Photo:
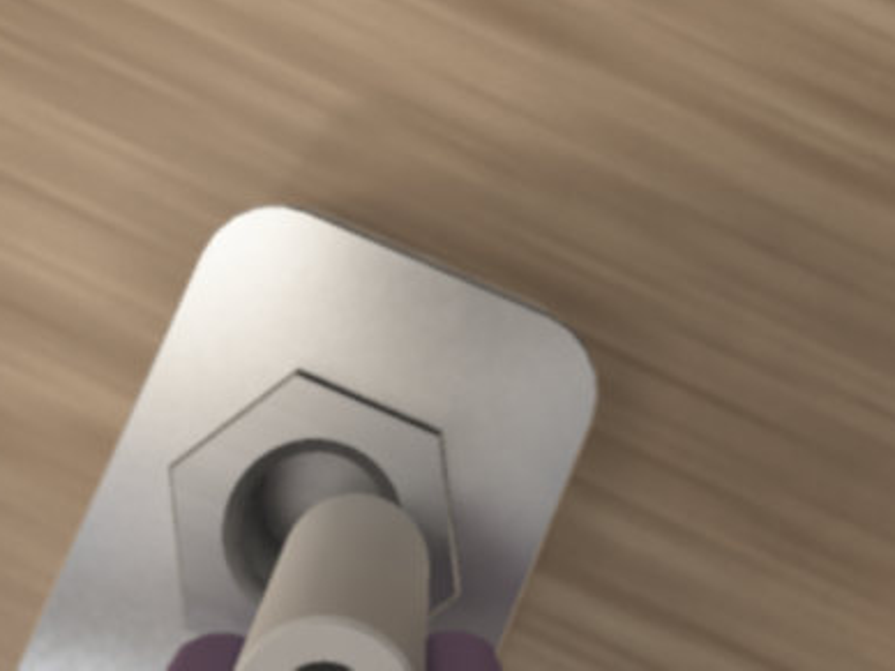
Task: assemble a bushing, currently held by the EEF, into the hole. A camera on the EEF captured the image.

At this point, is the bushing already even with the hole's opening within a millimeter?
yes
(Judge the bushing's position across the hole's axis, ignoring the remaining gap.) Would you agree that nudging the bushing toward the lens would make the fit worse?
No
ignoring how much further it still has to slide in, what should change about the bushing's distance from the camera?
make it closer
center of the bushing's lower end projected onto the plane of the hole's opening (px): [355, 565]
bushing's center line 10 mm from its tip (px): [346, 611]
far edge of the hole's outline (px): [288, 604]
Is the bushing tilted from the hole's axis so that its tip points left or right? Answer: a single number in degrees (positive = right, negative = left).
-1
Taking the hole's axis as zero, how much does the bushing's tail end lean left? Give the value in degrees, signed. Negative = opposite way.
-1
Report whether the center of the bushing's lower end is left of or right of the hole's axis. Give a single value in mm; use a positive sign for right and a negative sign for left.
5
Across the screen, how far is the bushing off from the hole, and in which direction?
5 mm to the right
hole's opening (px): [313, 531]
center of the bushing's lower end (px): [355, 567]
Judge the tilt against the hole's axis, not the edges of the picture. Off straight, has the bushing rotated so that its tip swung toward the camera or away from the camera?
Toward the camera
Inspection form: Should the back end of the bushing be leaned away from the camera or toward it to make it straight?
The back end should be leaned 3° toward the camera.
